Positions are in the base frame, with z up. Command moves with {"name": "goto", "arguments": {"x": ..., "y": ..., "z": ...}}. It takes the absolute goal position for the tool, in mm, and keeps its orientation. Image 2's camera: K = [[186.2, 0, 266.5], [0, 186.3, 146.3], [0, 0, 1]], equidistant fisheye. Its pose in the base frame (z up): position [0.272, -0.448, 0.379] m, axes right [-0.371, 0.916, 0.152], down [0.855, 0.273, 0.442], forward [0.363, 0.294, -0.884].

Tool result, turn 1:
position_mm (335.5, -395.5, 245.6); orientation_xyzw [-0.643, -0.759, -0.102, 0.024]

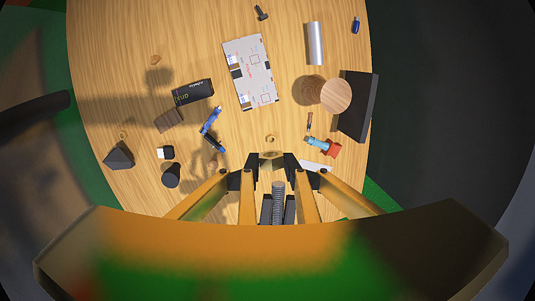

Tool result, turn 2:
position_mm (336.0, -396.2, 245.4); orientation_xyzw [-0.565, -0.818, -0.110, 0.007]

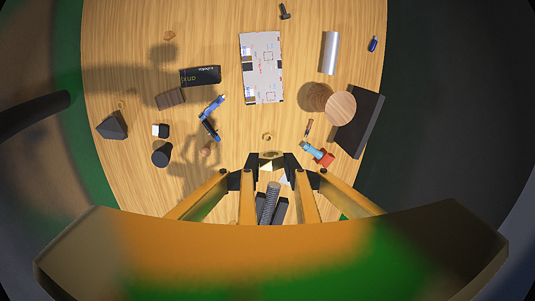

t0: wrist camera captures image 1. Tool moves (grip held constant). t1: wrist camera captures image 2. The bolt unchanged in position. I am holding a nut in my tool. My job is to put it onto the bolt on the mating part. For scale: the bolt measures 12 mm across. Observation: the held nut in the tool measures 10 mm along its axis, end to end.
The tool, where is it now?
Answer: (336.0, -396.2, 245.4)

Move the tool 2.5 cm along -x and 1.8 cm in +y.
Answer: {"name": "goto", "arguments": {"x": 311.0, "y": -378.2, "z": 245.4}}

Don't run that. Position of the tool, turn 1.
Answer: (335.5, -395.5, 245.6)
